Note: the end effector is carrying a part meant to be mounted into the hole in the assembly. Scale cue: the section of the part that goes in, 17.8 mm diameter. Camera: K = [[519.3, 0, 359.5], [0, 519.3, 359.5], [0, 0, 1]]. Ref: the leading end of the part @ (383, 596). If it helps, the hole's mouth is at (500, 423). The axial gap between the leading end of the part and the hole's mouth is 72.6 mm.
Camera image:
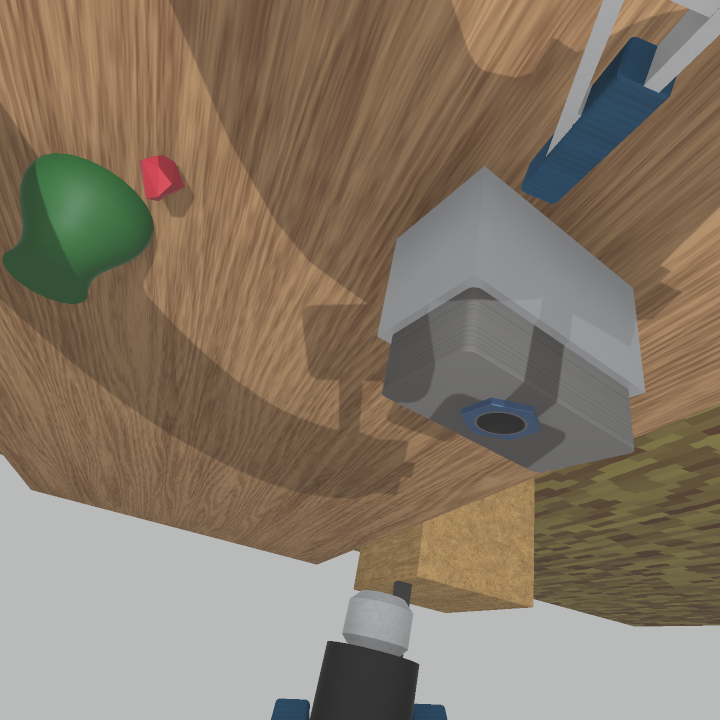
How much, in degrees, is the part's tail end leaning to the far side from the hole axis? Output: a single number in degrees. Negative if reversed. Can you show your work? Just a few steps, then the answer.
If it were straight, the part would be seen about 83° from end-on
It's seen about 81° from end-on
Its tail end leans 83 - 81 = 2° to the near side, so its tip points to the far side
Final answer: -2
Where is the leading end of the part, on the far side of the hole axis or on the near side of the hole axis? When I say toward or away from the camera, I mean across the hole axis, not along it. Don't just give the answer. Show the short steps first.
Tip at (383, 596), hole at (500, 423)
Gap along the axis ≈ 72.6 mm
Pushed straight in, it lands at (416, 372)
Its miss has a component of 41.7 px to the near side
Scale that way ≈ 1.3 px/mm
Offset = 41.7 / 1.3 = 32.1 mm
Final answer: Near side
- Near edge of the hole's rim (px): (503, 413)
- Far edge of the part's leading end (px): (384, 600)
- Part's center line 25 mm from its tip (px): (363, 702)
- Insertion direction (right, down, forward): [0.18, -0.84, 0.51]
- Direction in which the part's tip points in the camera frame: [0.22, -0.82, 0.54]
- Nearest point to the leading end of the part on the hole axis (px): (490, 630)
